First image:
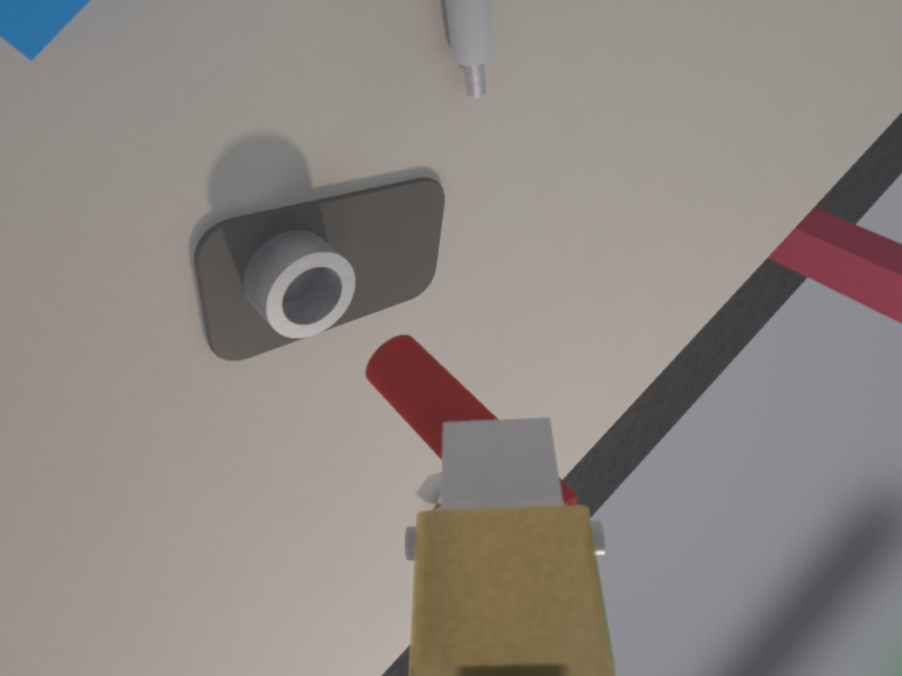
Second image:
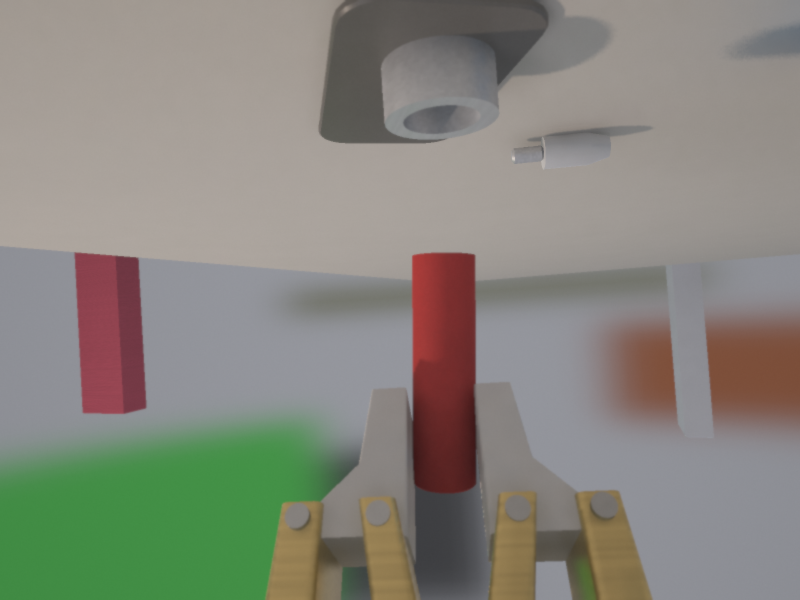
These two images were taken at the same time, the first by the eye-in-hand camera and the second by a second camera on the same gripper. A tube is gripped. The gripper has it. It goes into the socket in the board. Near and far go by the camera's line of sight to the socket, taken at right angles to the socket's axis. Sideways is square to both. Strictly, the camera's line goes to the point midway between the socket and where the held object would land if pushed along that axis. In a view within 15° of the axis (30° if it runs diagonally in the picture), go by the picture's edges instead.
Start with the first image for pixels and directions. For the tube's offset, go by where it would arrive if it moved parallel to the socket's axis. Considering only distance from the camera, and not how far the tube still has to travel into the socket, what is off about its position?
It is too far from the camera
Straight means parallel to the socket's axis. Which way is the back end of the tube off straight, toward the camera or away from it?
Away from the camera, by 3.4°.
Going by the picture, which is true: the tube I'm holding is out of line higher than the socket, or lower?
higher
